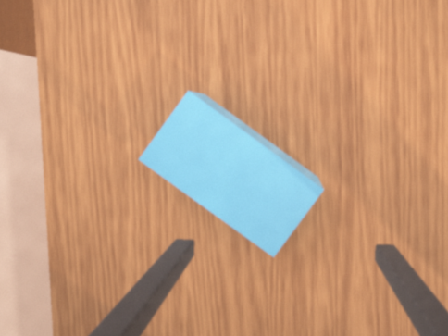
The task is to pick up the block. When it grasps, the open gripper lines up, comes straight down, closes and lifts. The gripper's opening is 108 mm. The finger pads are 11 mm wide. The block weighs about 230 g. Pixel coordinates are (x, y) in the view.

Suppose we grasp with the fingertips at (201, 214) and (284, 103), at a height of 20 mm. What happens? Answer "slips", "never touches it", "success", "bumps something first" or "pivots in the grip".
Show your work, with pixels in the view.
Way in: clear.
The fingers overlap it by 16 mm from their tips.
Width at the pads: 60 mm
Once gripped, the pads press on it head-on.
Weight: about 230 g
Center of mass: (236, 169), 1 mm horizontally from the middle of where it's gripped
The pads can hold that.
Answer: success
